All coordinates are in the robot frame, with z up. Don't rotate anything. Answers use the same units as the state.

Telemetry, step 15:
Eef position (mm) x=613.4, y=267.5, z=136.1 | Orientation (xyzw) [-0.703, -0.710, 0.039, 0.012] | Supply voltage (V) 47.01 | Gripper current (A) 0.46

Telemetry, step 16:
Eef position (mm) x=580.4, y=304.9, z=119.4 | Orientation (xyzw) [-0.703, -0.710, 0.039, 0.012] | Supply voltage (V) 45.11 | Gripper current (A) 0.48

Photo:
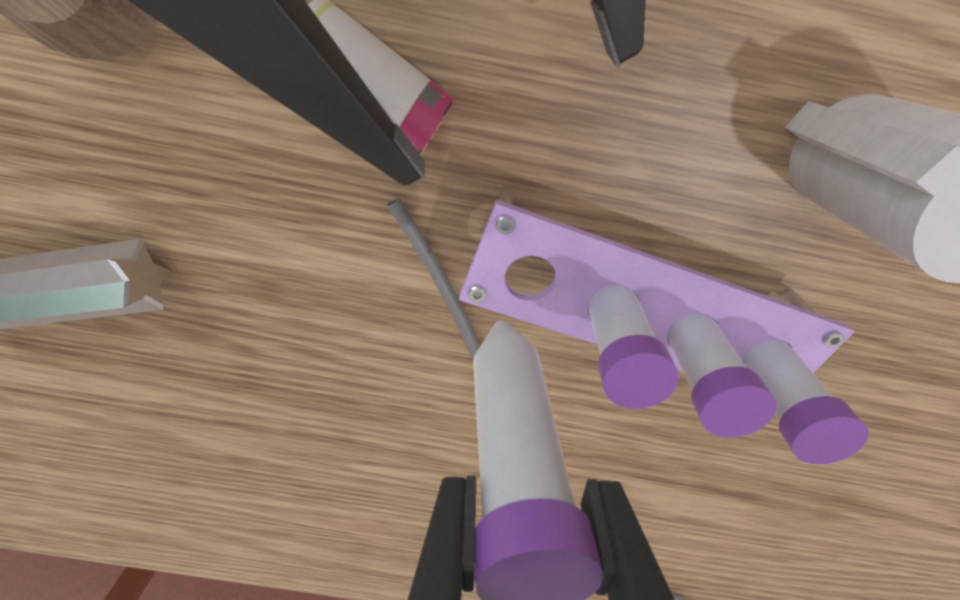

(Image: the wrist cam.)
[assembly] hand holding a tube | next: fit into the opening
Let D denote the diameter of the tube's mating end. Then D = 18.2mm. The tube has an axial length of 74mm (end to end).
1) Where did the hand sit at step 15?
x=613.4, y=267.5, z=136.1
